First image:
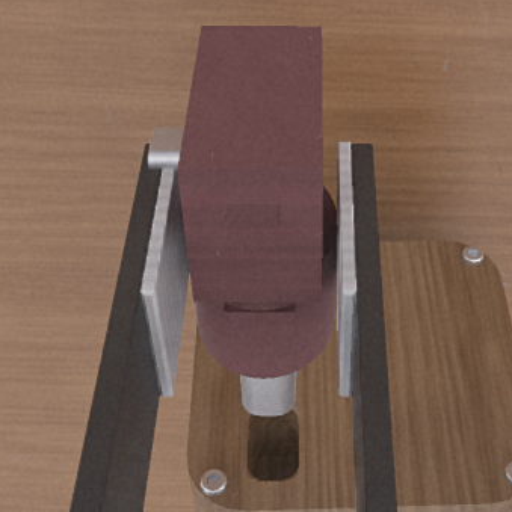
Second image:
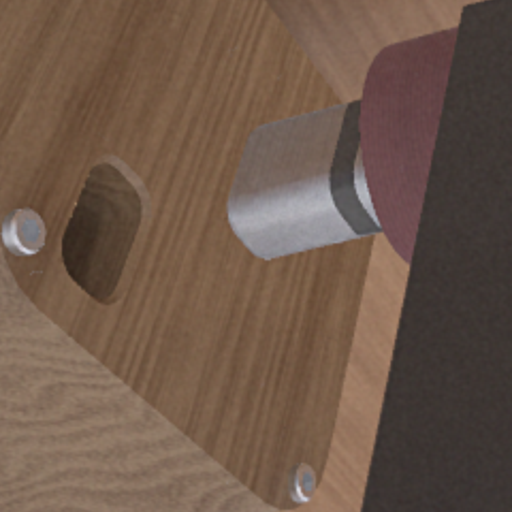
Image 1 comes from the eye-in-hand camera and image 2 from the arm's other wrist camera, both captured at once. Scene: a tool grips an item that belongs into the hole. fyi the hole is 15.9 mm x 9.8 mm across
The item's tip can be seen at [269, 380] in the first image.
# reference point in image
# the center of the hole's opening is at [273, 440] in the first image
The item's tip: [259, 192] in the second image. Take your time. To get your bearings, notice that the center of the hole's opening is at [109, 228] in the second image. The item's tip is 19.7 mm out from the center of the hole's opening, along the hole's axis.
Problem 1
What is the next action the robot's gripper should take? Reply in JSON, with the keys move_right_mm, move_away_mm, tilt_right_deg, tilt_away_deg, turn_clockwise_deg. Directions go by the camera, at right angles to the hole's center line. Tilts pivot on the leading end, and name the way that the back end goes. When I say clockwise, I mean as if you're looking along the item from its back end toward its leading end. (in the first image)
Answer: {"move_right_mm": 0.0, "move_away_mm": 0.1, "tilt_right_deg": 0, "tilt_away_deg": -1, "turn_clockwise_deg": -2}
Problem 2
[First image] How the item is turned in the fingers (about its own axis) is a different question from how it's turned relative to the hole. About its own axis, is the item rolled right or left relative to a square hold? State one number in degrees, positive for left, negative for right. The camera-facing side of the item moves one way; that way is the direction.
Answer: 0.0
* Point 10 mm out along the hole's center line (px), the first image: [271, 410]
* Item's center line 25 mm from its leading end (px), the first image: [265, 286]
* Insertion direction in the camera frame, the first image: [0.00, 0.74, 0.67]
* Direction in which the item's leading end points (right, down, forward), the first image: [0.00, 0.76, 0.65]
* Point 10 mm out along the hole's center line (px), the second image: [184, 210]
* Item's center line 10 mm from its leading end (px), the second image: [340, 172]
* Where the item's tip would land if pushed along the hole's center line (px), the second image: [108, 228]
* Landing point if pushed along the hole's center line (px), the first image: [273, 440]
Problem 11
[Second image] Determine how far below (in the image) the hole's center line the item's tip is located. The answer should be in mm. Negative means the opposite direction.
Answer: 0.0
